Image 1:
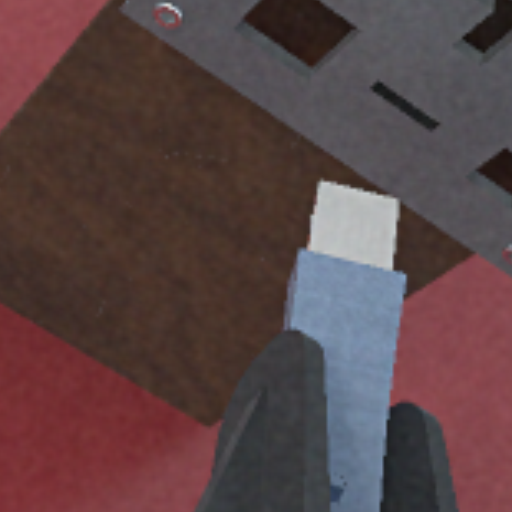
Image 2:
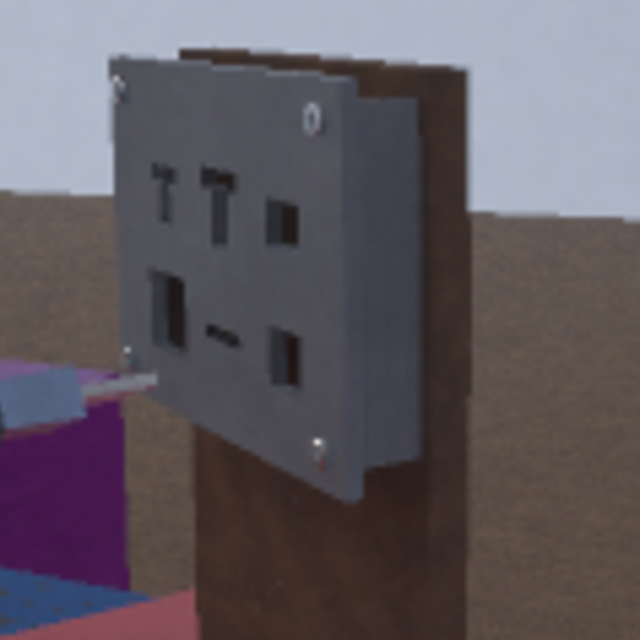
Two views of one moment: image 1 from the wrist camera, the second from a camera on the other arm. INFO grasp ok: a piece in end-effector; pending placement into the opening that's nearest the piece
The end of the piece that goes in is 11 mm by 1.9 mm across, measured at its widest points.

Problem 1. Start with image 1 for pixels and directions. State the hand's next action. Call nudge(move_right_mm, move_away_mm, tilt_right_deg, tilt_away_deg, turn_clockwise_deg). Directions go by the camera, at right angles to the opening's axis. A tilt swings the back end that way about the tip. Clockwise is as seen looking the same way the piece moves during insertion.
nudge(3.4, -4.9, -5, -3, 23)
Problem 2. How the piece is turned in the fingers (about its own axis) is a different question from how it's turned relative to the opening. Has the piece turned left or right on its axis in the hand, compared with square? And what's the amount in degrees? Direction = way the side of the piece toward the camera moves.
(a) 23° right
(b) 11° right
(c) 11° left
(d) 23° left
d
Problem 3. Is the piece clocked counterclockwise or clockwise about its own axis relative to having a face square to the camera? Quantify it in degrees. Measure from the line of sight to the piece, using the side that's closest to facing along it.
clockwise, 8°
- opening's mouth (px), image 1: (405, 106)
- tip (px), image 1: (358, 193)
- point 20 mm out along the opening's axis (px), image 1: (380, 213)
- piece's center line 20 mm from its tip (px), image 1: (340, 324)
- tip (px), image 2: (140, 385)
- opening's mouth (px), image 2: (222, 336)
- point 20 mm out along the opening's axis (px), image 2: (100, 353)
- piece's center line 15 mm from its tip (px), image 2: (51, 401)
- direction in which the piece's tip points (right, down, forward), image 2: [0.89, -0.09, 0.45]
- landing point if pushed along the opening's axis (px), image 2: (221, 373)
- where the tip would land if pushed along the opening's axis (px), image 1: (376, 124)
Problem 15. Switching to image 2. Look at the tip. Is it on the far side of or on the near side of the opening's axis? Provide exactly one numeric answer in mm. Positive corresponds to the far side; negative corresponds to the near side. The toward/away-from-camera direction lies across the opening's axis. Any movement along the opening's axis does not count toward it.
+2.2
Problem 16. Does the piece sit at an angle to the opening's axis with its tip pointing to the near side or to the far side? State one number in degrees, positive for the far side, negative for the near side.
+6
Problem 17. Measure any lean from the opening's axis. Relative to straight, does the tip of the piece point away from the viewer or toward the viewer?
away
